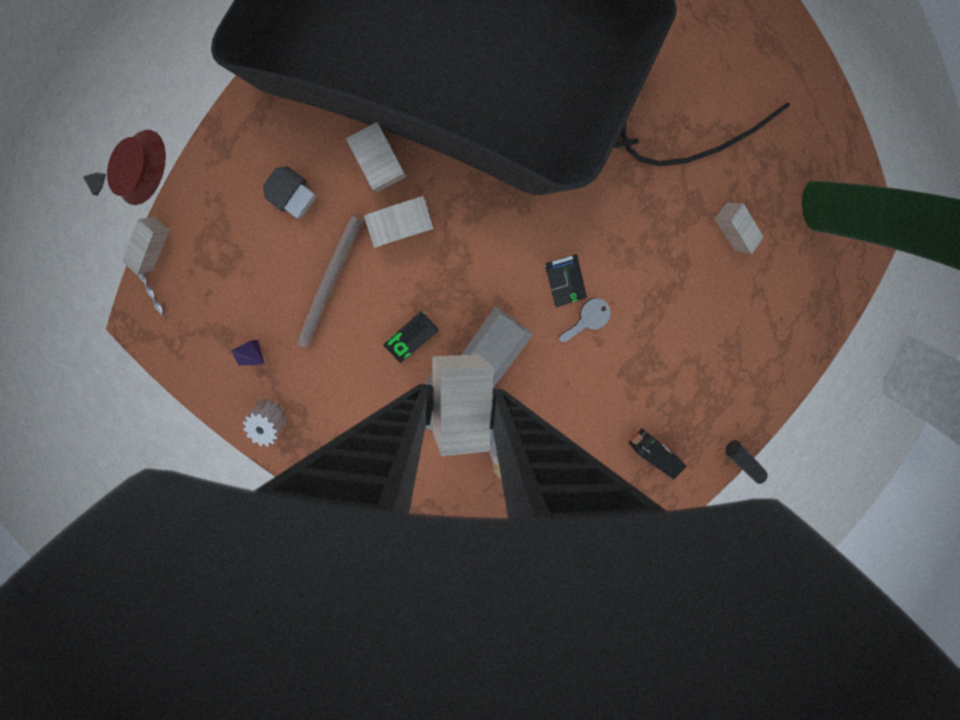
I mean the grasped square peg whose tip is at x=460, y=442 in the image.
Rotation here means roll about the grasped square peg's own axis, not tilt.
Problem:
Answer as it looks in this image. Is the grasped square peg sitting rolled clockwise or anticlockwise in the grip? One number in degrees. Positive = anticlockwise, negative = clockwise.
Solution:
13
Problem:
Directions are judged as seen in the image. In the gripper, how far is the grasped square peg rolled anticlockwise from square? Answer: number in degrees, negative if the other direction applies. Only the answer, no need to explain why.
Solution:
13
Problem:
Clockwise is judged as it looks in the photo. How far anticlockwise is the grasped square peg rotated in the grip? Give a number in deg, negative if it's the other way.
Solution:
13
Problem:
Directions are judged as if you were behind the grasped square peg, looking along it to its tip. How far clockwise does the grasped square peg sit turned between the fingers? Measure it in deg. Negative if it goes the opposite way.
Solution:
-13
